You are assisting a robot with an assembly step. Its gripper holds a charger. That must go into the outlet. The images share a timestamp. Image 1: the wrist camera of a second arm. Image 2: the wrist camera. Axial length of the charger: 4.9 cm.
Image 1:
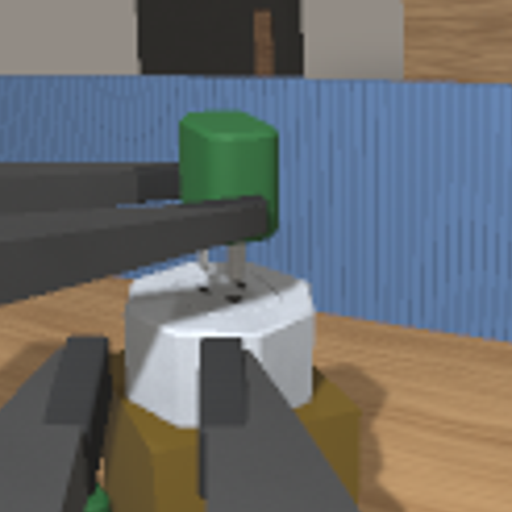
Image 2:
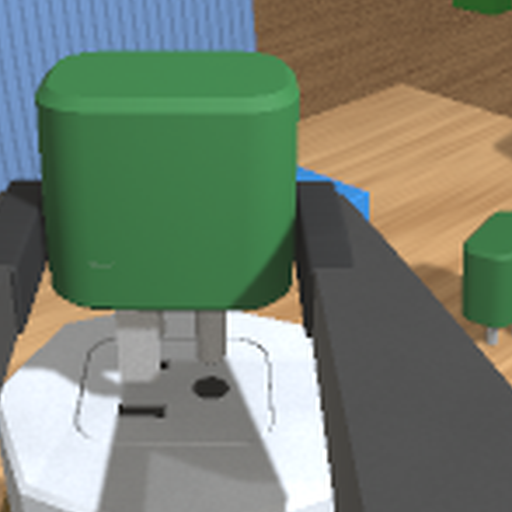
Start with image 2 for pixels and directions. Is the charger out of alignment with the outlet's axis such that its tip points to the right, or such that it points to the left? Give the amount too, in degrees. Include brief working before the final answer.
Tip at [174, 356]
30 mm back along its center line: [170, 194]
If it were straight, that would be at [170, 194]
The difference has a component of 0.0 px to the right
At about 6.77 px/mm, that's 0.0 / 6.77 = 0.0 mm
Its back end leans asin(0.0 / 30) = 0° that way
Final answer: 0°
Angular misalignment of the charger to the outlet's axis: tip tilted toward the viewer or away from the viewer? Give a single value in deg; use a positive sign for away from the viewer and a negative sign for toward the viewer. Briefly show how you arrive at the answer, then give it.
Tip at [174, 356]
30 mm back along its center line: [170, 194]
If it were straight, that would be at [170, 194]
The difference has a component of 0.1 px toward the viewer
At about 3.02 px/mm, that's 0.1 / 3.02 = 0.0 mm
Its back end leans asin(0.0 / 30) = 0° that way
Final answer: 0
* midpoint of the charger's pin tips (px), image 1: [228, 273]
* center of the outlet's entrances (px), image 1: [227, 292]
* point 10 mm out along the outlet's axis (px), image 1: [227, 263]
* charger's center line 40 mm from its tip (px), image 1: [227, 150]
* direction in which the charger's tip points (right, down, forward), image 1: [0.01, 0.96, 0.27]
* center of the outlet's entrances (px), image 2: [175, 387]
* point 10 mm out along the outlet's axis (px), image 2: [174, 340]
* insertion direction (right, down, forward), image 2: [0.00, 0.96, 0.28]
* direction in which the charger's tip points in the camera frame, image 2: [0.00, 0.96, 0.28]
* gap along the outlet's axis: 6.6 mm
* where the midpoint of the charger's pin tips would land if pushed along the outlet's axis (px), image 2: [175, 387]
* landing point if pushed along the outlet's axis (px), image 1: [227, 292]
